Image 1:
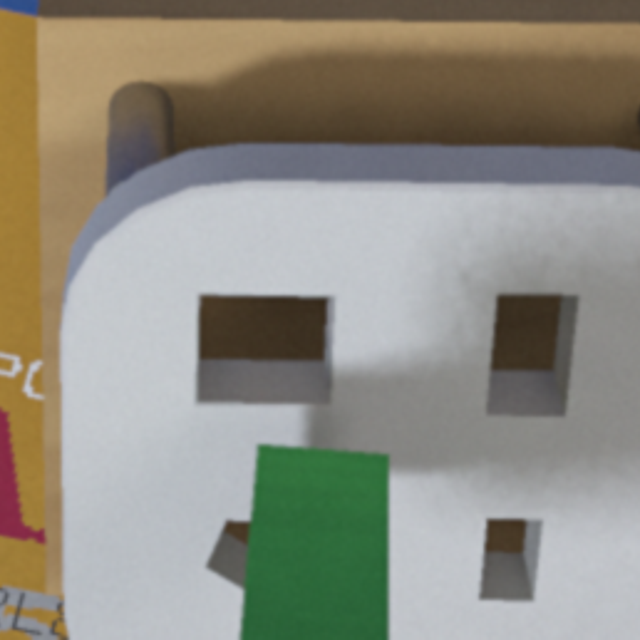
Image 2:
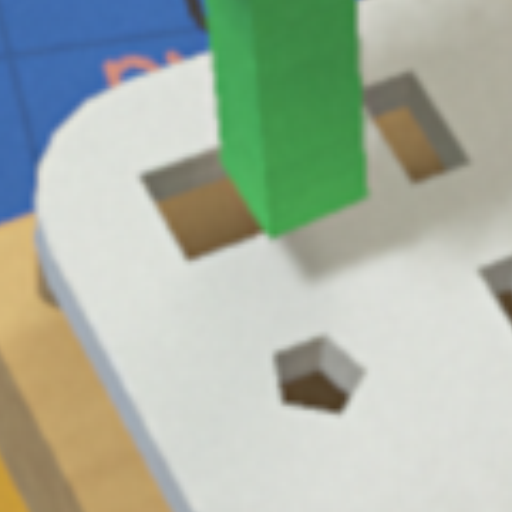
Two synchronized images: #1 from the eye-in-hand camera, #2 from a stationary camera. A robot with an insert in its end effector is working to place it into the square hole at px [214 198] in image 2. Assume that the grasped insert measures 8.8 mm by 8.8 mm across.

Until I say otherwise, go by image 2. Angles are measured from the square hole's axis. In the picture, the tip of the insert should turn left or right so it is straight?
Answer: left

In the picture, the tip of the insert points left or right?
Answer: right

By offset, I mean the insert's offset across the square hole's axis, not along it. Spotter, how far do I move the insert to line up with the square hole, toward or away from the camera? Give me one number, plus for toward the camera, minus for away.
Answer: -3 mm

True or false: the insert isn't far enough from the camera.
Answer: True

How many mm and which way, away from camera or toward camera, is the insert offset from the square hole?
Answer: 3 mm toward the camera.

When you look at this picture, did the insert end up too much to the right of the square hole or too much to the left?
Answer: right

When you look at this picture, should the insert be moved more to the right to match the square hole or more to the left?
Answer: left
